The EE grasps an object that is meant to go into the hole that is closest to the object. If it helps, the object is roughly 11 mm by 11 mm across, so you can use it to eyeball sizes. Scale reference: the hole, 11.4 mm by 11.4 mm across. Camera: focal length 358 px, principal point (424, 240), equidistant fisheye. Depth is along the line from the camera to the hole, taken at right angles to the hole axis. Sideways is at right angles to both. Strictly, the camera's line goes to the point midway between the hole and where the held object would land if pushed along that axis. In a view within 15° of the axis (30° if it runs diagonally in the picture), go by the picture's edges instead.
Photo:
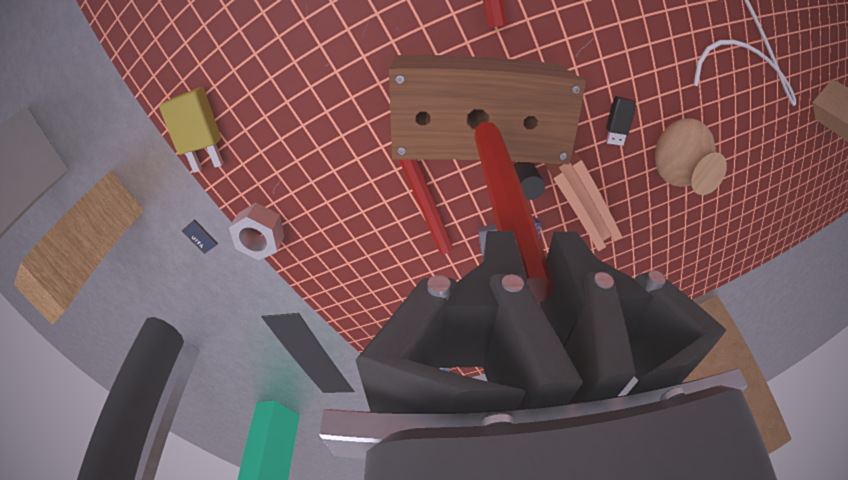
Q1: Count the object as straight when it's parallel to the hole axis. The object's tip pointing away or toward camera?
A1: toward
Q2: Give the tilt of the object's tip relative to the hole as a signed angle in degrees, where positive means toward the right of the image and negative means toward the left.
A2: +1.8°
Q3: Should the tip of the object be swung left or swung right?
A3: It should be swung left.
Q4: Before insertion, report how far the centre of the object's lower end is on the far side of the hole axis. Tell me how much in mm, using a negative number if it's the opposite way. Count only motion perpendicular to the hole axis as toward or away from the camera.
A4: -3.4
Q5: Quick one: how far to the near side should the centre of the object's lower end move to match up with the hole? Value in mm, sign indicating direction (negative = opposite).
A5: -3.4
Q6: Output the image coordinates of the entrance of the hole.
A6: (478, 119)
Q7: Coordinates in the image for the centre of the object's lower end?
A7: (486, 133)
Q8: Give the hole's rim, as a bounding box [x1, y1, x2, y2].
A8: [467, 109, 488, 129]
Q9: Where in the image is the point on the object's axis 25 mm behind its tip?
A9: (495, 161)
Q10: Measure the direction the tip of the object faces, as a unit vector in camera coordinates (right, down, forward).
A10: [0.00, -0.69, 0.73]
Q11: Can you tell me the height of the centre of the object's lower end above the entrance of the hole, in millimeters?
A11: 28.6 mm
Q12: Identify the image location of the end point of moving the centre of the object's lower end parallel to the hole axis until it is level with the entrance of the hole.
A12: (478, 113)
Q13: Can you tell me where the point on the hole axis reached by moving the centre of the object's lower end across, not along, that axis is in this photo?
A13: (486, 140)
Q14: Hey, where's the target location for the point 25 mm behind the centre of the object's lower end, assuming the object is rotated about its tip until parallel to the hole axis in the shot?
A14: (496, 157)
